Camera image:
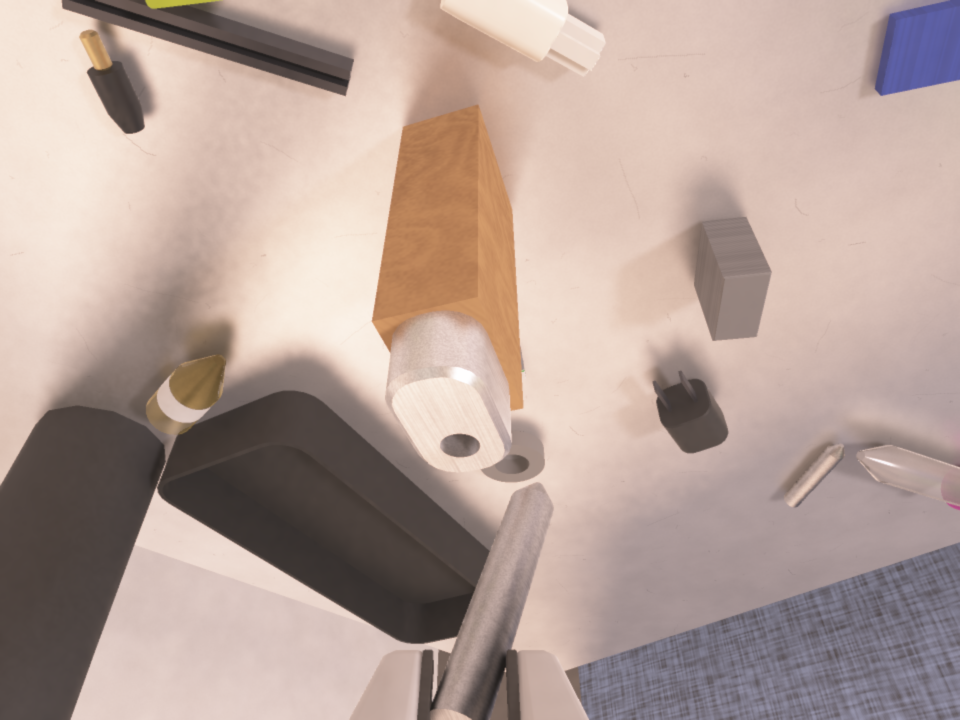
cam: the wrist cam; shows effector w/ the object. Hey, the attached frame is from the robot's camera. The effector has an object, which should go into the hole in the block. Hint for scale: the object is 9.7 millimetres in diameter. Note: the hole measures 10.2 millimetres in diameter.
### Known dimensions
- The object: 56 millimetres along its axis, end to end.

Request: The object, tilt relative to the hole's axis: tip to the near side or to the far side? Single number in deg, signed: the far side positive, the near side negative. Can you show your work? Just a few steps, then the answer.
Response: If it were straight, the object would be seen about 58° from end-on
It's seen about 46° from end-on
Its tail end leans 58 - 46 = 12° to the near side, so its tip points to the far side
Final answer: 12

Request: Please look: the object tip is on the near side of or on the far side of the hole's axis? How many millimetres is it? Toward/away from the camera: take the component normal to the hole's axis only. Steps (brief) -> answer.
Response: Tip at (538, 486), hole at (460, 445)
Gap along the axis ≈ 17.6 mm
Pushed straight in, it lands at (534, 423)
Its miss has a component of 20.9 px to the near side
Scale that way ≈ 2.44 px/mm
Offset = 20.9 / 2.44 = 8.6 mm
Final answer: Near side, 8.6 mm

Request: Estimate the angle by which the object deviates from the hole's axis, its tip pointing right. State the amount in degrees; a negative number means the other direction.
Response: 17

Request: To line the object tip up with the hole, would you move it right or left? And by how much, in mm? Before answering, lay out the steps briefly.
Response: Tip at (538, 486), hole at (460, 445)
Gap along the axis ≈ 17.6 mm
Pushed straight in, it lands at (534, 423)
Its miss has a component of 74.4 px right
Scale that way ≈ 4.06 px/mm
Offset = 74.4 / 4.06 = 18.3 mm
Final answer: Left, 18.3 mm
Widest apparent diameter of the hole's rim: 40 px
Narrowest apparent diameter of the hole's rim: 24 px
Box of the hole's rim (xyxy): [439, 433, 480, 457]
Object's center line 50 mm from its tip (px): (466, 694)
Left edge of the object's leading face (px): (532, 485)
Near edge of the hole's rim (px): (459, 433)
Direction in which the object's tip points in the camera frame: [0.30, -0.54, 0.79]
